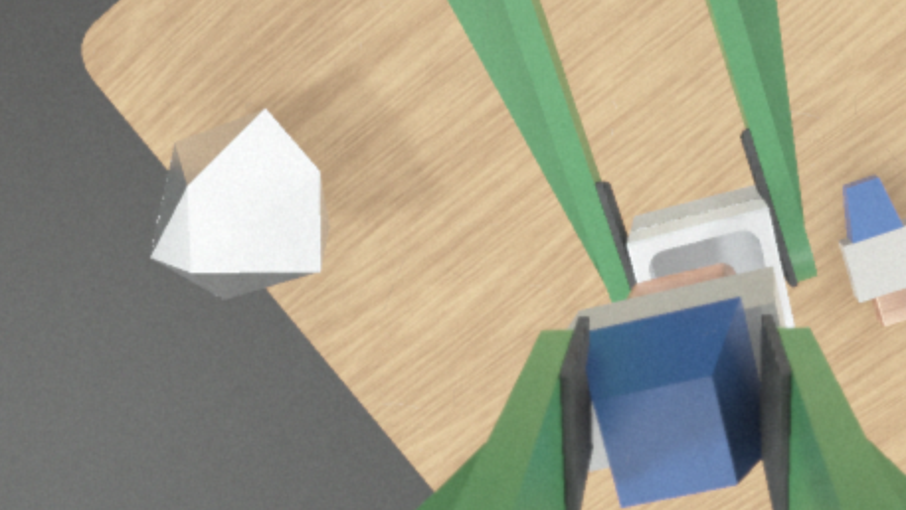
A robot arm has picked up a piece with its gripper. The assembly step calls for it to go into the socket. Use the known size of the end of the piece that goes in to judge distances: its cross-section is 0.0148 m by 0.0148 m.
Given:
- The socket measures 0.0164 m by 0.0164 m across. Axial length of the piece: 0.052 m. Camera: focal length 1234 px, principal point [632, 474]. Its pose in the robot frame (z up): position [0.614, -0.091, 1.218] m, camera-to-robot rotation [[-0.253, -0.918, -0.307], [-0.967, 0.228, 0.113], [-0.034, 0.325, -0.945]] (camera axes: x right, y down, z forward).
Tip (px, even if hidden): [692, 323]
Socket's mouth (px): [713, 295]
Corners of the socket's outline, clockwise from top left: [644, 254], [756, 226], [781, 336], [672, 363]
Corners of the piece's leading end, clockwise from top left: [631, 285], [731, 262], [753, 360], [655, 381]
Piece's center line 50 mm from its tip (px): [666, 436]
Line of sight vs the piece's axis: 13°
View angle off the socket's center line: 11°
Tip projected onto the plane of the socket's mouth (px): [691, 310]
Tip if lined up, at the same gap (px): [715, 308]
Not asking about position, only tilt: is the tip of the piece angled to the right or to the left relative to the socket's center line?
Right
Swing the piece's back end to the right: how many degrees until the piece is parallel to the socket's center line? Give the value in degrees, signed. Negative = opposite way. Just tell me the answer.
4
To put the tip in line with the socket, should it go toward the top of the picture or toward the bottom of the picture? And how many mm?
Up, 2 mm
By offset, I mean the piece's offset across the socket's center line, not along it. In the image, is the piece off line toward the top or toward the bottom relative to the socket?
Toward the bottom
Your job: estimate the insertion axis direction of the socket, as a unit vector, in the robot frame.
[0.00, 0.00, -1.00]
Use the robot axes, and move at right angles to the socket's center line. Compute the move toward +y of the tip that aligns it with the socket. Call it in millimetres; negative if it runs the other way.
-4
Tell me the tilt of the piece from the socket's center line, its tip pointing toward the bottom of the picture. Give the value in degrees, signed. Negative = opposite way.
-1
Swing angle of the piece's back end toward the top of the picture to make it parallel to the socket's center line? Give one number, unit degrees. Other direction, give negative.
1
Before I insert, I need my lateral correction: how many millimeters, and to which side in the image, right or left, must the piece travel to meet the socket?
3 mm, right
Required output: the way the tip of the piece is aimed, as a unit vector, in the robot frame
[0.00, -0.07, -1.00]
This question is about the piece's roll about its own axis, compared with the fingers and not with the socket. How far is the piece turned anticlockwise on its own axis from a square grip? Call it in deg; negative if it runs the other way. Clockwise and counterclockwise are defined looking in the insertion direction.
13
